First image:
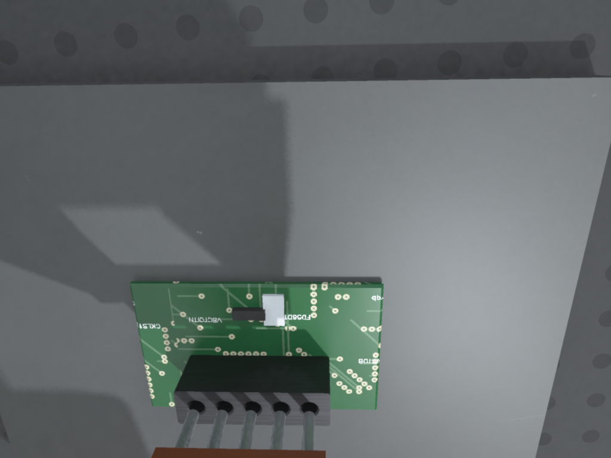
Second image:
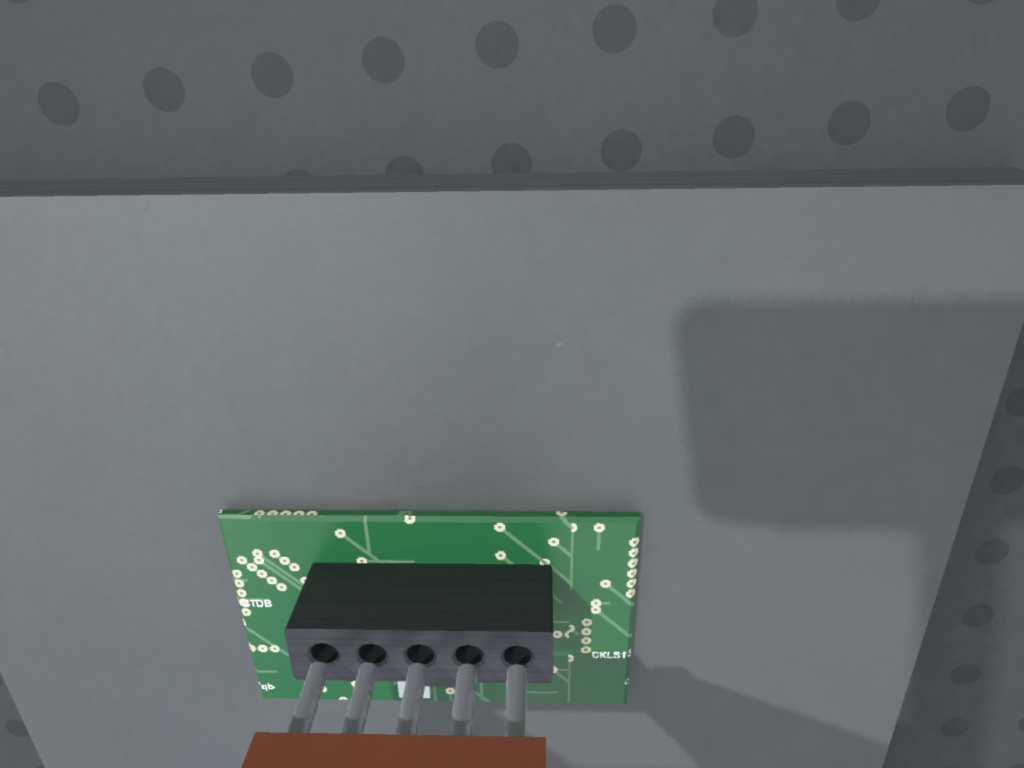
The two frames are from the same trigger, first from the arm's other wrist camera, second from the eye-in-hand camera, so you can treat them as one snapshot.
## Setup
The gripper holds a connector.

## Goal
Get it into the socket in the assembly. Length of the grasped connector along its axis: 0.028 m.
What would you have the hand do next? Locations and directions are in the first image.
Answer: It's lined up and straight, so guide it straight in.
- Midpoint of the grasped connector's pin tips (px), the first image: [250, 414]
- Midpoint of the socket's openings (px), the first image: [252, 408]
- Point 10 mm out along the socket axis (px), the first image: [246, 437]
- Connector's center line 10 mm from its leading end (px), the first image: [244, 444]
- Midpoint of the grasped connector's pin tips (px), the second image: [417, 670]
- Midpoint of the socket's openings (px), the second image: [420, 656]
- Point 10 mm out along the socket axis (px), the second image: [410, 708]
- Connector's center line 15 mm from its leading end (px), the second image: [402, 753]
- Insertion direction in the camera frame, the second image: [0.04, -0.45, 0.89]
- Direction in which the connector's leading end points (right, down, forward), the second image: [0.03, -0.45, 0.89]
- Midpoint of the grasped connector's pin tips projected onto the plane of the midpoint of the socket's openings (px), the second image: [420, 658]
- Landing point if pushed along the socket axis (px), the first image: [252, 408]
